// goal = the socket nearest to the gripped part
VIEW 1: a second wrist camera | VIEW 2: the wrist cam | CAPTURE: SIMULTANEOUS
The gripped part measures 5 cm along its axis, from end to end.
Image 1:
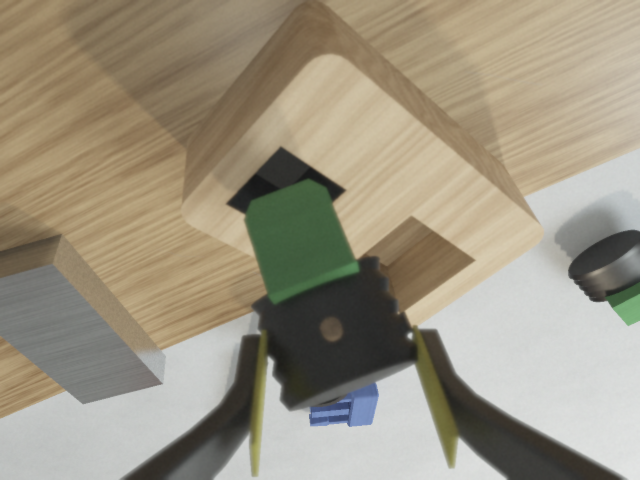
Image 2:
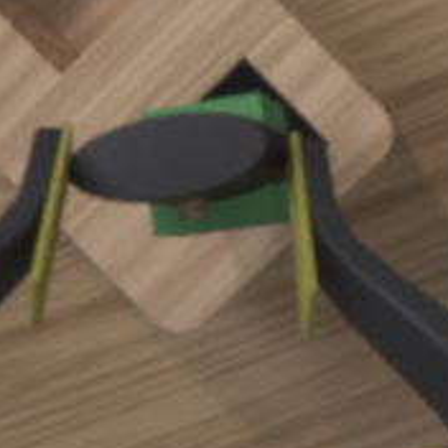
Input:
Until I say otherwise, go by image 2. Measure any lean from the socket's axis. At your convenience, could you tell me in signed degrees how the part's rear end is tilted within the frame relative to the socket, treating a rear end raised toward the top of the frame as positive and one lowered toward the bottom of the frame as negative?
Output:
+18.1°

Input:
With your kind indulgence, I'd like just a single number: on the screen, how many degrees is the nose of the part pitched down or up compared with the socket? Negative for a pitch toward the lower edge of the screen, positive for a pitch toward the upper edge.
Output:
-18.1°

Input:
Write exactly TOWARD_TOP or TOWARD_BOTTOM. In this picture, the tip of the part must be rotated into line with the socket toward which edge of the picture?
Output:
TOWARD_TOP

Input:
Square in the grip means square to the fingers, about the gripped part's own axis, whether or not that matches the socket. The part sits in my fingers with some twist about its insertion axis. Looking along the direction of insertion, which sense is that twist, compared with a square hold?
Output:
Counterclockwise

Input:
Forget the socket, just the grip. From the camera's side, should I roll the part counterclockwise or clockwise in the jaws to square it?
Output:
clockwise

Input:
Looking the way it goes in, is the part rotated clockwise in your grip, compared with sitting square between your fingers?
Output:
No

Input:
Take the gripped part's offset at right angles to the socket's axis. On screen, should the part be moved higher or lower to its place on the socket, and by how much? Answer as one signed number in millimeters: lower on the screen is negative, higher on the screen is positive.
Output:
+4 mm

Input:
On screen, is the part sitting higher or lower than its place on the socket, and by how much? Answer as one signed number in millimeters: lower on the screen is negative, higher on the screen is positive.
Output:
-4 mm

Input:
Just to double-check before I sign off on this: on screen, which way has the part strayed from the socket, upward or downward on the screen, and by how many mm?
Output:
Downward, 4 mm

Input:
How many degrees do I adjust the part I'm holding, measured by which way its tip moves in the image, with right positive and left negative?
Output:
-11.3°

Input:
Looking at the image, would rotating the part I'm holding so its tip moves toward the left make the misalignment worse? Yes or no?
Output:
No

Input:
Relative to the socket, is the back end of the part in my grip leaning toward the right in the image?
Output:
No

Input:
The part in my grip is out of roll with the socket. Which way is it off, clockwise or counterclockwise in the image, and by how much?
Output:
Clockwise, by 34.3°.

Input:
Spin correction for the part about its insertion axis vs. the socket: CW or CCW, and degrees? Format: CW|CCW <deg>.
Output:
CCW 34.3

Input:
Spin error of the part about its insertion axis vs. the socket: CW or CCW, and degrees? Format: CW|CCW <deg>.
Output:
CW 34.3
